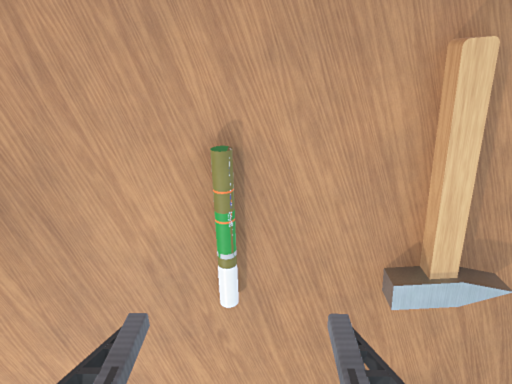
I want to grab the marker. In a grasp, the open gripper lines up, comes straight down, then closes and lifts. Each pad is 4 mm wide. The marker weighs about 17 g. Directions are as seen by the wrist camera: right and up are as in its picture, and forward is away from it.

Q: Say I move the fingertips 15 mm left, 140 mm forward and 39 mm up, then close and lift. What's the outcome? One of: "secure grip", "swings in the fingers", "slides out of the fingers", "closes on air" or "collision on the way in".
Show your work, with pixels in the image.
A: Open fingertips: (185, 204) and (270, 203)
Their height above the table: 6 mm
Way in: clear.
The fingers overlap it by 10 mm from their tips.
Width at the pads: 15 mm
Once gripped, the pads press on it head-on.
Weight: about 17 g
Center of mass: (225, 232), 25 mm horizontally from the middle of where it's gripped
The pads can hold that.
Answer: secure grip
